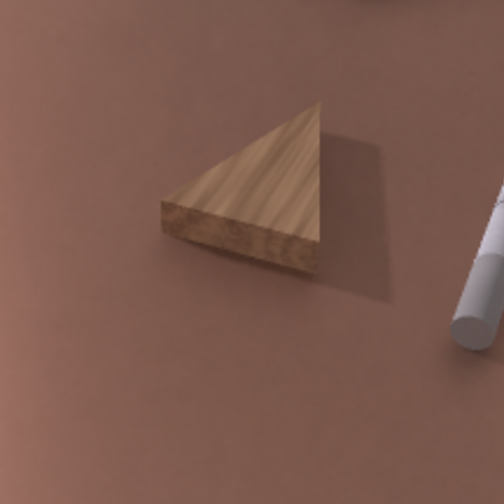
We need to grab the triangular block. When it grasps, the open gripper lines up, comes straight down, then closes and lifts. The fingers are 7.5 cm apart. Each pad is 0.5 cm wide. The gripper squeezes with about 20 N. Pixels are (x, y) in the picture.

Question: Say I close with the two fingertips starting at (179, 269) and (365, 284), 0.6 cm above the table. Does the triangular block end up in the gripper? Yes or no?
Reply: No
